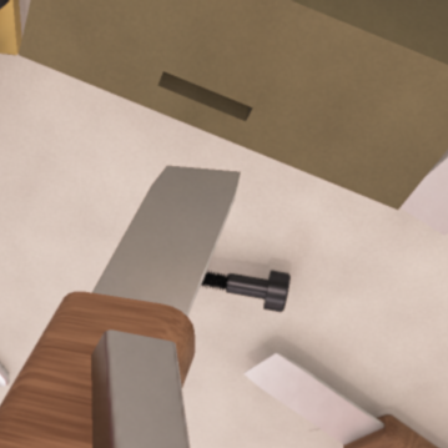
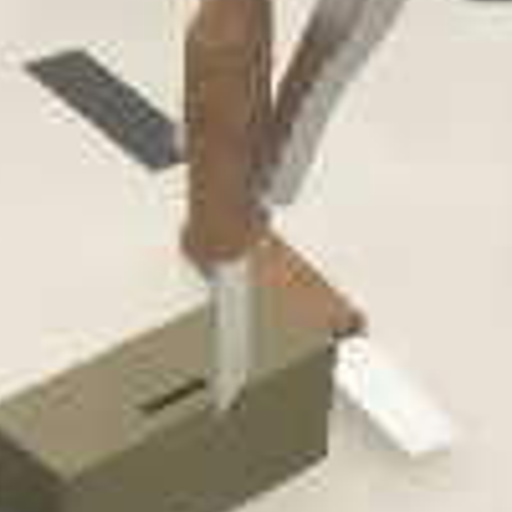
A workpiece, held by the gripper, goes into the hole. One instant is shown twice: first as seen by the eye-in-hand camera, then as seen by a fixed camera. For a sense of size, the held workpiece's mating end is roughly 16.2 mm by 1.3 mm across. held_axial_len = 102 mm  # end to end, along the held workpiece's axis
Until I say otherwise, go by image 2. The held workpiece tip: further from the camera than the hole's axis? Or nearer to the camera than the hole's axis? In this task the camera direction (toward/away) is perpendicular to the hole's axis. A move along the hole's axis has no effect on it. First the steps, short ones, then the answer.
Image 2: tip at (231, 396), hole at (174, 396)
Image 1: tip at (203, 169), hole at (204, 96)
Let g be the gap along the axis, d the offset away from image 2's camera, and s the offset to the right in image 2
s ≈ 12.3 mm
In image 2 it looks 0.7 mm out along the axis: 0.79 g + 0.61 d - 0.01 s = 0.7
In image 1 it looks 13.3 mm out along the axis: 0.49 g - 0.54 d + 0.68 s = 13.3
Solving: g = 4.8 mm, d = -4.8 mm
=> Nearer

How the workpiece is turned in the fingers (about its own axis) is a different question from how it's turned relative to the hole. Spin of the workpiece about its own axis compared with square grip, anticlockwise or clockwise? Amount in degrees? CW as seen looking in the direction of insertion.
27° anticlockwise

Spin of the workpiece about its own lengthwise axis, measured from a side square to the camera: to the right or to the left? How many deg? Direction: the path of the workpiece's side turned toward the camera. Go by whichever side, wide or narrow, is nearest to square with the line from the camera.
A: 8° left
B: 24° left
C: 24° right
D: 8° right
B

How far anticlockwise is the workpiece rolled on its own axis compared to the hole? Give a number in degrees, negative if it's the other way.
24

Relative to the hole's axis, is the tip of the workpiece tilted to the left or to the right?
Right

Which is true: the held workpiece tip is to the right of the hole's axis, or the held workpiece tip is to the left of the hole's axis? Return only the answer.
Right

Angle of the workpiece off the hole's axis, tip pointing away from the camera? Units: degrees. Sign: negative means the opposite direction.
4

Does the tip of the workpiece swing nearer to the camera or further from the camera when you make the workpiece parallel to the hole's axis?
Nearer
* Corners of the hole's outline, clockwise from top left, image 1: (163, 71), (253, 107), (245, 121), (157, 85)
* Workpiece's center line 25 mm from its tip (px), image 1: (167, 245)
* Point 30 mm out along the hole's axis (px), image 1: (175, 188)
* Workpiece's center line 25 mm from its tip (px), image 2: (230, 309)
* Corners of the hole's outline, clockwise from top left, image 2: (138, 408), (200, 377), (210, 384), (148, 415)
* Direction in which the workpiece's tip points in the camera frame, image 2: [-0.09, 0.78, 0.62]
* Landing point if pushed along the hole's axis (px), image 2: (230, 413)
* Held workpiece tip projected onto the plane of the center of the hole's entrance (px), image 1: (206, 156)

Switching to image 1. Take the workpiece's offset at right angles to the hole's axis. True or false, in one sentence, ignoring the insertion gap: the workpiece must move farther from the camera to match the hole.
False, it must not move farther from the camera.

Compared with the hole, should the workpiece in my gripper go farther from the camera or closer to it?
It should go closer to the camera.

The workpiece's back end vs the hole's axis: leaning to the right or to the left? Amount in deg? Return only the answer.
6° left

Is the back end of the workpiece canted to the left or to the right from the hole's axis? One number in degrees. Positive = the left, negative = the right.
6
